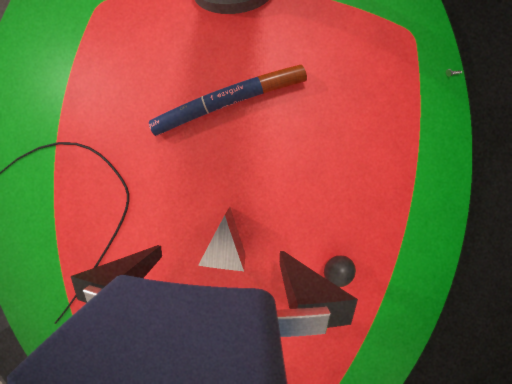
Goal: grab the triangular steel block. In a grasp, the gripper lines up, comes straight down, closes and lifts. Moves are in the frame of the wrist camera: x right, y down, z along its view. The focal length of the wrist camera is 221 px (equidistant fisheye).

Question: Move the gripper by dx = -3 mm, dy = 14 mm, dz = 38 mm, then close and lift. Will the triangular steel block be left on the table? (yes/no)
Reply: no

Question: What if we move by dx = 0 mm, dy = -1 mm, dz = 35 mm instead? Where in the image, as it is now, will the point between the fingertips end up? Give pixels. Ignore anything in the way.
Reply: [224, 242]
